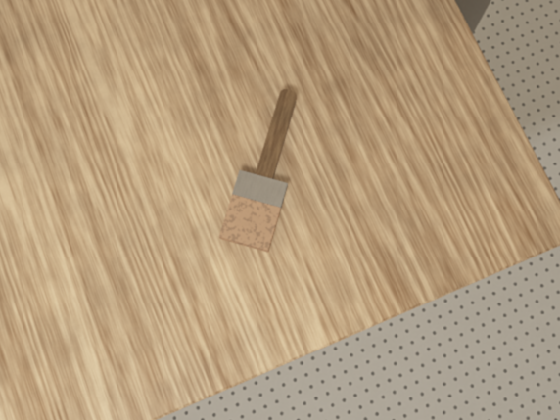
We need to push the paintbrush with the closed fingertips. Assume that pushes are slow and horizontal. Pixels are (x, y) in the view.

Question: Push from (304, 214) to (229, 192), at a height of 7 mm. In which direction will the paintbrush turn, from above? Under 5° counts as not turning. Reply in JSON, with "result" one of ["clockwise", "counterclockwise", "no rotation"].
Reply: {"result": "clockwise"}
